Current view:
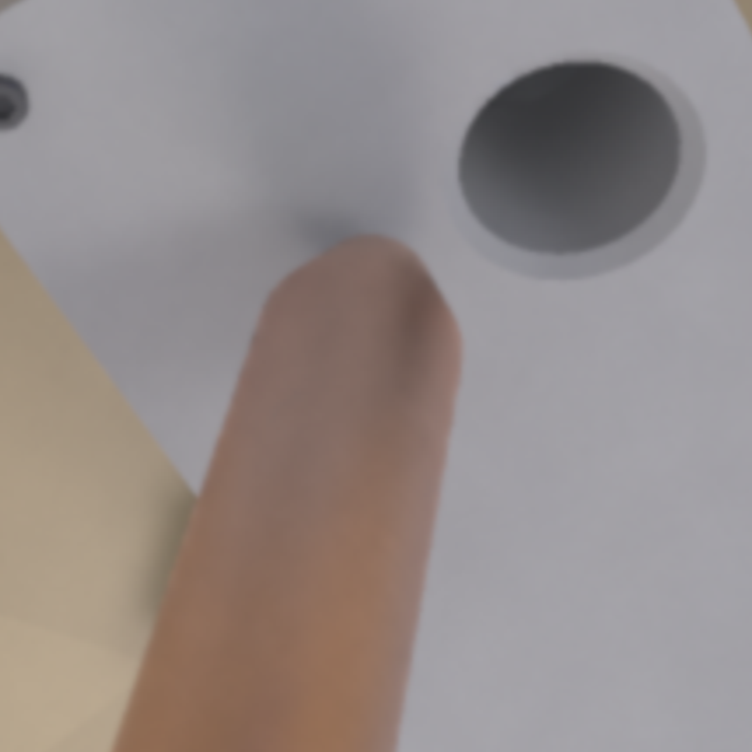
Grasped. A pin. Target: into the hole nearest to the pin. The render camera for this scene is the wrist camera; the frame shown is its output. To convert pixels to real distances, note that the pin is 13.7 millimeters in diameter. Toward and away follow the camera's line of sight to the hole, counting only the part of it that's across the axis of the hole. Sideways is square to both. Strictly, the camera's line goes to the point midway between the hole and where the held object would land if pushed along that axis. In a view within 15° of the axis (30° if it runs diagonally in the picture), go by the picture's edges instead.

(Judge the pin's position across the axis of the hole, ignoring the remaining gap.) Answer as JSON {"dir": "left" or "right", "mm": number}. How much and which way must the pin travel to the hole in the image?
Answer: {"dir": "right", "mm": 16}
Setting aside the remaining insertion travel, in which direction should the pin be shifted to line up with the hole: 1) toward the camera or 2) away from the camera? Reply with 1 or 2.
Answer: 1
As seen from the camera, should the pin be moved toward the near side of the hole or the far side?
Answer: near
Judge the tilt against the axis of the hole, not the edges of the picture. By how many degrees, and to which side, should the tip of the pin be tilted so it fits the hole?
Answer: 13.8° to the left
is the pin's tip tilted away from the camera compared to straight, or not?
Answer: yes
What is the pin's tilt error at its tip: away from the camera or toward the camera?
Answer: The tip is off by 6.9° away from the camera.
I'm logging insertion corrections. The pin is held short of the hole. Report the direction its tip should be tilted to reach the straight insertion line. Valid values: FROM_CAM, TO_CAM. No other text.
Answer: TO_CAM
